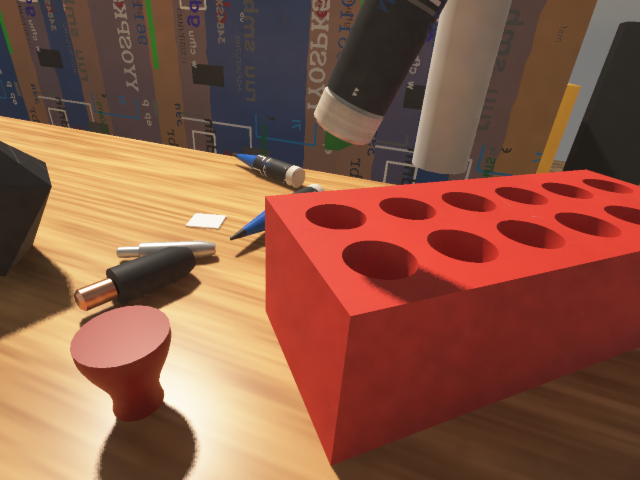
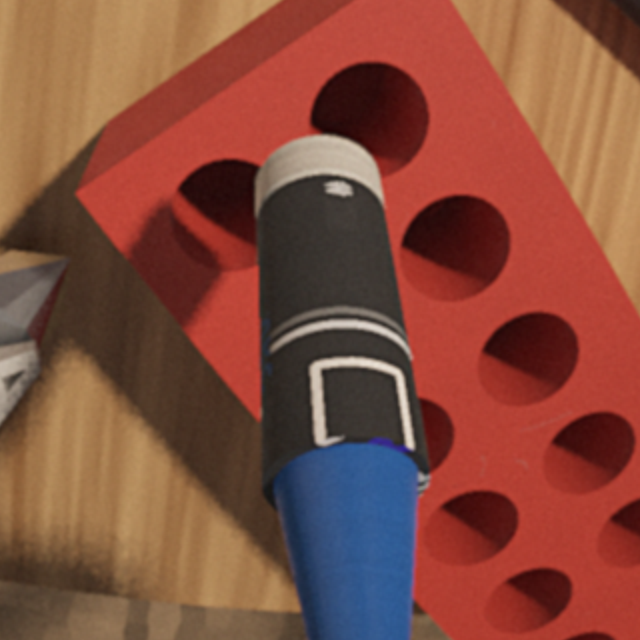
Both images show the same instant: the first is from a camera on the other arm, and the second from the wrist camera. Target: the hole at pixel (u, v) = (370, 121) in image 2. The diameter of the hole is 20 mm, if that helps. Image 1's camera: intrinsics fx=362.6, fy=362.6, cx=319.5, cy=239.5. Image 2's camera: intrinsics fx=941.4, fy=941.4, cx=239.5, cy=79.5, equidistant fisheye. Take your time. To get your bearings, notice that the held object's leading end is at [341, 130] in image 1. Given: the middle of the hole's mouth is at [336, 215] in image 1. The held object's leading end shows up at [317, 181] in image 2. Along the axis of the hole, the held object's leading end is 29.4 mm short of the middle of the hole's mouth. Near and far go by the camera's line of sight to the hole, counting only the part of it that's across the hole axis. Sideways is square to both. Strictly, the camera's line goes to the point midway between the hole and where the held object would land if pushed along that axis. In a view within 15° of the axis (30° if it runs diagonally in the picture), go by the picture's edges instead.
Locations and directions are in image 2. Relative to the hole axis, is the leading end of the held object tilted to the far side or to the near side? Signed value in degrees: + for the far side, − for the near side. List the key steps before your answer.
Leading end at [317, 181]
50 mm back along its center line: [348, 513]
If it were straight, that would be at [383, 360]
The difference has a component of 145.1 px to the far side
At about 9.36 px/mm, that's 145.1 / 9.36 = 15.5 mm
Its rear end leans asin(15.5 / 50) = 18° that way, so its leading end points to the near side
Answer: -18
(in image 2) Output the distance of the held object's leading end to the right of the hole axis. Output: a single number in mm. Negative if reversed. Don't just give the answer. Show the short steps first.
Leading end at [317, 181], hole at [370, 121]
Gap along the axis ≈ 29.4 mm
Pushed straight in, it lands at [297, 127]
Its miss has a component of 67.0 px left
Scale that way ≈ 6.18 px/mm
Offset = 67.0 / 6.18 = 10.8 mm
Answer: -10.8
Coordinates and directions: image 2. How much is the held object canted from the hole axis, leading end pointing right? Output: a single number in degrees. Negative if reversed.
12
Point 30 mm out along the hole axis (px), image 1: [345, 120]
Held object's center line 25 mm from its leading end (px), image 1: [390, 28]
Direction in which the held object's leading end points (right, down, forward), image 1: [-0.41, 0.75, 0.52]
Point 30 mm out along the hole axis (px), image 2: [407, 174]
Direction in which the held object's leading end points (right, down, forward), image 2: [0.00, -0.54, 0.84]
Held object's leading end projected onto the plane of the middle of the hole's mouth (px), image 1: [331, 231]
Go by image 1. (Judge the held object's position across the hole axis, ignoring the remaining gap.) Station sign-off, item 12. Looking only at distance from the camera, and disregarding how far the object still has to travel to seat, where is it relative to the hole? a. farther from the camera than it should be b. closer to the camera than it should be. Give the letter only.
b
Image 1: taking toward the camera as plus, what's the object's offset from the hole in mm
+11.9 mm
